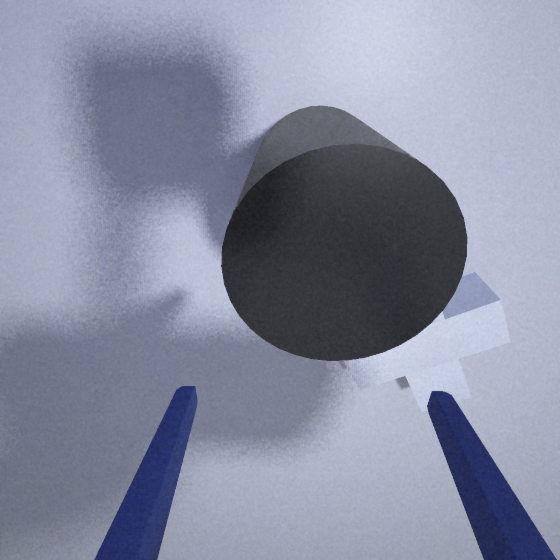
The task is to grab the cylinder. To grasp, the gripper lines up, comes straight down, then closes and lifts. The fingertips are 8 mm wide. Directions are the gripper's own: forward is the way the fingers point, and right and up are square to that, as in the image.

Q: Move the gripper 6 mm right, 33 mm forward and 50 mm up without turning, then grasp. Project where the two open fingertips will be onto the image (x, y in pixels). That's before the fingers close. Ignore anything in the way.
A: (223, 175) and (448, 177)

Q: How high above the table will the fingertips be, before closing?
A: 57 mm

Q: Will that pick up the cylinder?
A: Yes

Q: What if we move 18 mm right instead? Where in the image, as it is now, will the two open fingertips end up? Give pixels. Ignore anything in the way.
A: (263, 395) and (498, 400)

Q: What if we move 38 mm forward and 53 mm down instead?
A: (230, 411) and (372, 414)
